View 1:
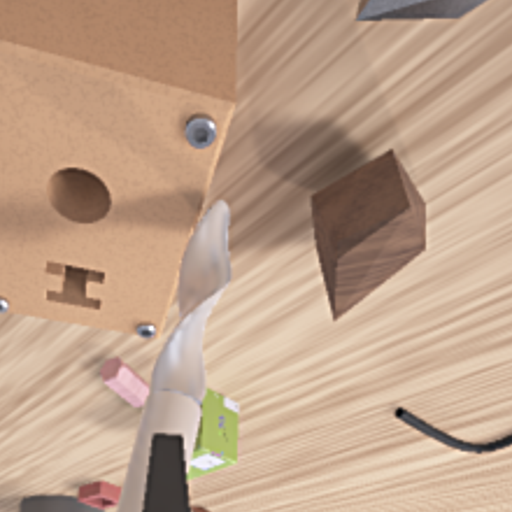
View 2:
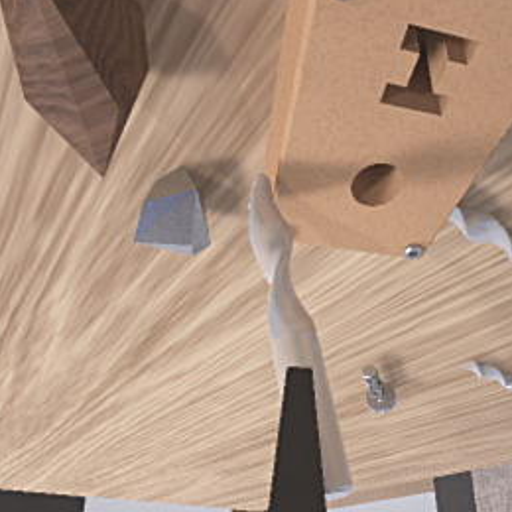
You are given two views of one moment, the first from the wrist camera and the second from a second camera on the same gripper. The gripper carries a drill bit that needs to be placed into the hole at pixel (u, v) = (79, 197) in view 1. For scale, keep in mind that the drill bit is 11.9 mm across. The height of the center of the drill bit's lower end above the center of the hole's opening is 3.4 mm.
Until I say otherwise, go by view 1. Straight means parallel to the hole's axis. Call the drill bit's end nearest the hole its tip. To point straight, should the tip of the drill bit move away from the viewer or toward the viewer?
away
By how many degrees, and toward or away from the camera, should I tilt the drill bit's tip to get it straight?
2 degrees, away from the camera.
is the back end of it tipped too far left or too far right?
left
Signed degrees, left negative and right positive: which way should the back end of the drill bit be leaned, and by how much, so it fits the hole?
+9°
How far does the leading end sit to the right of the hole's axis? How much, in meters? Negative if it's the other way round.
0.0326
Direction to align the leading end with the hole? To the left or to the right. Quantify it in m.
left, 0.0326 m
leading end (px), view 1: (218, 221)
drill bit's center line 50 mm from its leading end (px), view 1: (172, 409)
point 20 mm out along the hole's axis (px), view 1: (69, 266)
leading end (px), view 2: (262, 191)
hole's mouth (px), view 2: (376, 185)
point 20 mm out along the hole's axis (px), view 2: (382, 242)
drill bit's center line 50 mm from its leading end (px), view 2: (295, 347)
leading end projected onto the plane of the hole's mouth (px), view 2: (262, 182)
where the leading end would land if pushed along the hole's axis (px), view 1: (218, 210)
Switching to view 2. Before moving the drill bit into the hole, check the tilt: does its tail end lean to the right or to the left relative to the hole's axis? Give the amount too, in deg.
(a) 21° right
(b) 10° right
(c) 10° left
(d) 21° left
b
